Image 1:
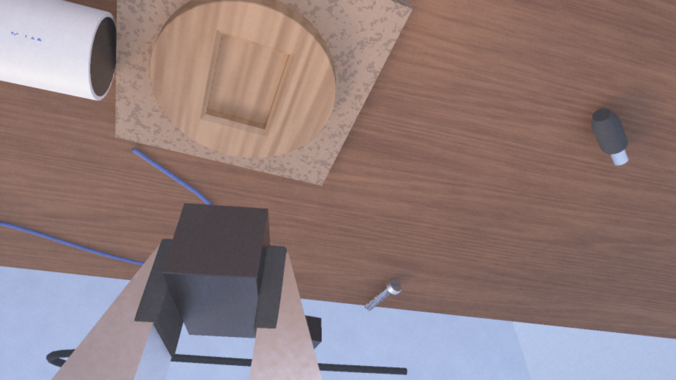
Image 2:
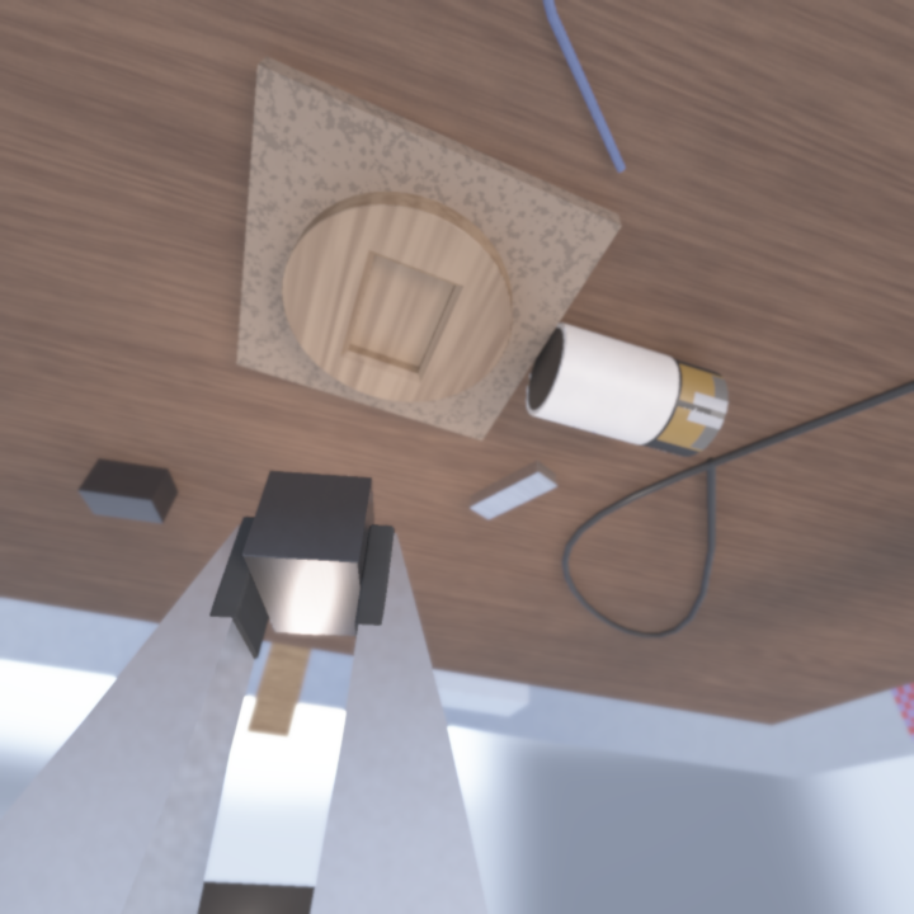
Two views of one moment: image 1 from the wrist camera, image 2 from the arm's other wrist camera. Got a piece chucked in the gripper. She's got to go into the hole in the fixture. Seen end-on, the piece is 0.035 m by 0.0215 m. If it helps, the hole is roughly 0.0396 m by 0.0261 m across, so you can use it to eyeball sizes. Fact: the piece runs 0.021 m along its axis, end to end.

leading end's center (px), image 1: (233, 243)
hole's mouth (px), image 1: (245, 88)
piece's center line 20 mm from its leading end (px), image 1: (219, 307)
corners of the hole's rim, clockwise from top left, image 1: (221, 36), (289, 57), (264, 132), (205, 116)
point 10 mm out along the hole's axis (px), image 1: (242, 103)
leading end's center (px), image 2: (329, 519)
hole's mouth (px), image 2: (397, 323)
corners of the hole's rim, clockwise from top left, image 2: (373, 258), (455, 289), (417, 377), (346, 354)
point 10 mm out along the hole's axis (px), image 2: (393, 342)
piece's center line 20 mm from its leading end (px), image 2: (312, 598)
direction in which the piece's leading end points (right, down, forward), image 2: [0.02, -0.75, 0.66]
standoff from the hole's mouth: 0.0774 m
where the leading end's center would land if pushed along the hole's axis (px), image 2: (382, 322)
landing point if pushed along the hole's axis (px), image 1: (257, 88)
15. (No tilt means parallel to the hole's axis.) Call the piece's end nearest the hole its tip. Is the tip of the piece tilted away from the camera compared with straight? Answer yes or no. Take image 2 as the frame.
yes
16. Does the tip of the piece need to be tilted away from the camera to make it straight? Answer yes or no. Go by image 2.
no
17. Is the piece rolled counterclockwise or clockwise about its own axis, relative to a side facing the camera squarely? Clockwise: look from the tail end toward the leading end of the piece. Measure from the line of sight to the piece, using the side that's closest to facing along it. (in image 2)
counterclockwise
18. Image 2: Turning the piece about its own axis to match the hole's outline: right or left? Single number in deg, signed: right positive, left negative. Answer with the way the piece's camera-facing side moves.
+16
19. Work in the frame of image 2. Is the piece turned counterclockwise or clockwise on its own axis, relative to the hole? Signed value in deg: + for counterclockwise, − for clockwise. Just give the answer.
+16
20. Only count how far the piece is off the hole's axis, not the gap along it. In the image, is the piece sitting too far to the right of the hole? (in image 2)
No
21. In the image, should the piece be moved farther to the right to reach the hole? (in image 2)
Yes
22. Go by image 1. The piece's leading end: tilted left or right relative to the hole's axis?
right
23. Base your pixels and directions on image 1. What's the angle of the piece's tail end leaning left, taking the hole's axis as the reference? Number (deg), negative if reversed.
+2
